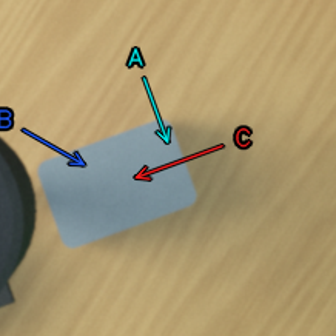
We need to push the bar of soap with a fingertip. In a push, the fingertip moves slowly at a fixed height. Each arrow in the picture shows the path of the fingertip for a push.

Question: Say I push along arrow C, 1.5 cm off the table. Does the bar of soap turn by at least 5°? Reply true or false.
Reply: false
